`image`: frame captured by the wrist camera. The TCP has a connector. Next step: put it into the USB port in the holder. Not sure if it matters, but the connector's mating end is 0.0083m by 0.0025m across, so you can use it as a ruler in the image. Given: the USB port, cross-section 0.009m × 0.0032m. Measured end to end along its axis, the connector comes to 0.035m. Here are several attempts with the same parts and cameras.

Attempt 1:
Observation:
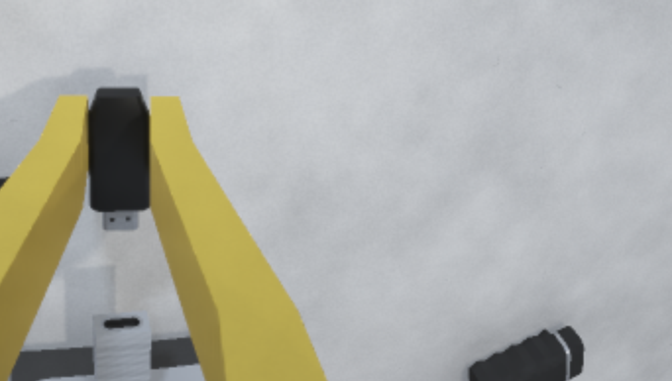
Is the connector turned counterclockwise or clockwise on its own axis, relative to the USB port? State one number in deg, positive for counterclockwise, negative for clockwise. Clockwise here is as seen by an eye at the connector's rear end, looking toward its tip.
-7

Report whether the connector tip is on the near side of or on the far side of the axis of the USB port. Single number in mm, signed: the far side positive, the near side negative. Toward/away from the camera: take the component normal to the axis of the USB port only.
+6

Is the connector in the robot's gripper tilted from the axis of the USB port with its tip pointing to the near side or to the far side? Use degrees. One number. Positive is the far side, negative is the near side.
-6

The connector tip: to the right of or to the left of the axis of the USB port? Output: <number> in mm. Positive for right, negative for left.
0

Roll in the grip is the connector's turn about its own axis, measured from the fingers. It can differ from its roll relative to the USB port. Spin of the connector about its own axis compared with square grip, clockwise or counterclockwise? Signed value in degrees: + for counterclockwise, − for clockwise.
+2

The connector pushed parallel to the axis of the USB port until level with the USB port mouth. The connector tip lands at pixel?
(120, 306)

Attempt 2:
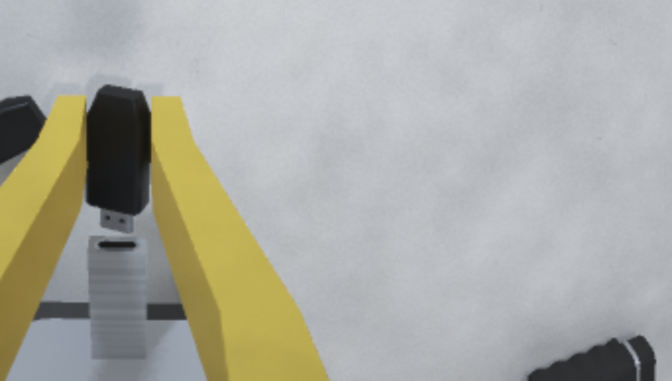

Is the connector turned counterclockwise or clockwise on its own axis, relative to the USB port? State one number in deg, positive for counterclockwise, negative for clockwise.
-20

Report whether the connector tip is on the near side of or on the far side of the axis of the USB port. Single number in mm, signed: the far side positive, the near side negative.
+2

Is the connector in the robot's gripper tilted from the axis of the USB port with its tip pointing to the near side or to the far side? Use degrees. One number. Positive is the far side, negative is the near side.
0

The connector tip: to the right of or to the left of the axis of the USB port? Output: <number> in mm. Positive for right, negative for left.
0

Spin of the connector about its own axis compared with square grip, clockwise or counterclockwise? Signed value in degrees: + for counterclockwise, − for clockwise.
-20

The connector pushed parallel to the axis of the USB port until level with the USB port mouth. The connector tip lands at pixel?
(116, 239)

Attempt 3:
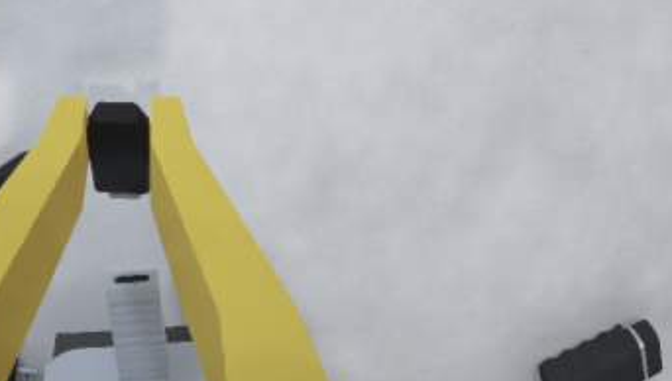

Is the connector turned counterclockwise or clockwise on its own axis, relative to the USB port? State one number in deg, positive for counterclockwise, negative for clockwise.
-5

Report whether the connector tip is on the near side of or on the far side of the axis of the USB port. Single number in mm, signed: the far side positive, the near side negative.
+1

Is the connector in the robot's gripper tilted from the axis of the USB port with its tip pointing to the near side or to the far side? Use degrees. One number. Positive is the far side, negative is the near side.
+30

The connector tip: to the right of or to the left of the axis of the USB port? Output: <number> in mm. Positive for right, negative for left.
+1

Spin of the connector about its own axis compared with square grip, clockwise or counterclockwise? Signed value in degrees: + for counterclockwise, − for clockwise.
-3

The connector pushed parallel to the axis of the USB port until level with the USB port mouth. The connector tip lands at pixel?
(135, 275)

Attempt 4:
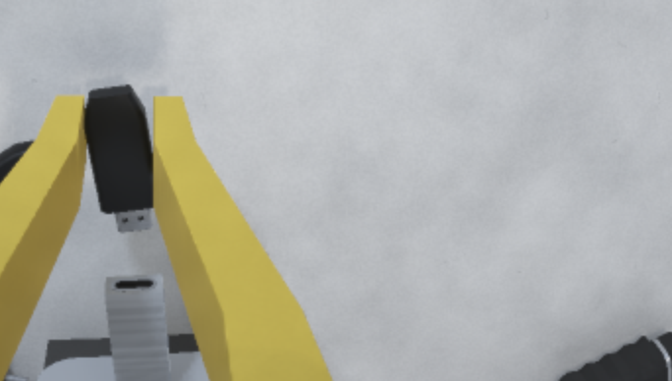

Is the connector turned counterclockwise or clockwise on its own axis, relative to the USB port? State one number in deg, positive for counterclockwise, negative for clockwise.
0

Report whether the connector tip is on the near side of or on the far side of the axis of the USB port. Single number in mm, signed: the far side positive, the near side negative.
+6

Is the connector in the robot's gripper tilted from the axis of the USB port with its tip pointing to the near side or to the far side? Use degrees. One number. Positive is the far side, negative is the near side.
-1

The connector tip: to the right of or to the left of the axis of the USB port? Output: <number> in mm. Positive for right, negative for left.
+2

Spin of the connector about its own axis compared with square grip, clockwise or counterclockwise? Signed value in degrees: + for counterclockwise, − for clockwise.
0

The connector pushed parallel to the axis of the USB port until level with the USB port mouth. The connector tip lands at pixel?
(139, 270)
